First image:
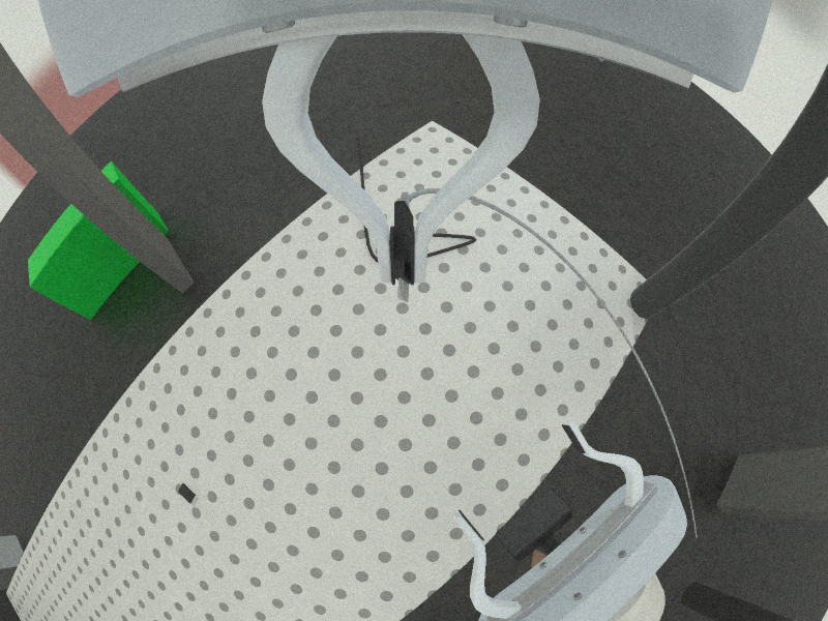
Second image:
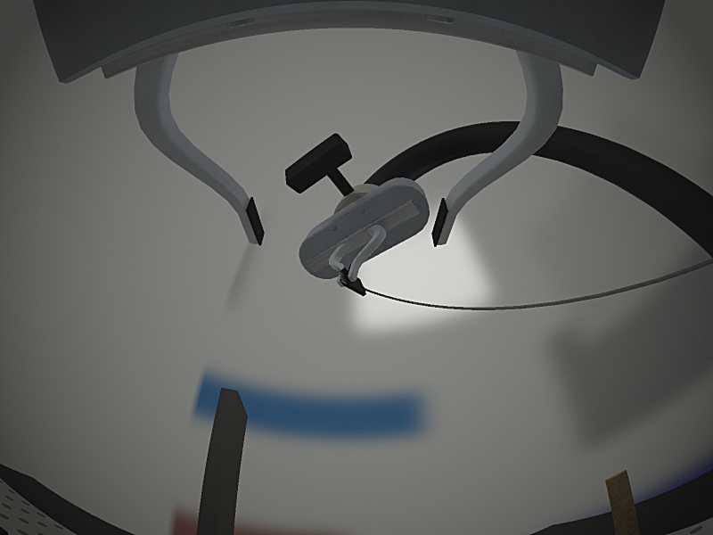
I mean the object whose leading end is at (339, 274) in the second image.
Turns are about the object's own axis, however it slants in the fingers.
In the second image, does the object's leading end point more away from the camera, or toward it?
toward
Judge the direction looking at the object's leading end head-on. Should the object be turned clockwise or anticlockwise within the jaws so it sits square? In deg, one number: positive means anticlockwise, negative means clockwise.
-10
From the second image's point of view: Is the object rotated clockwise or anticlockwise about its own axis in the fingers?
anticlockwise
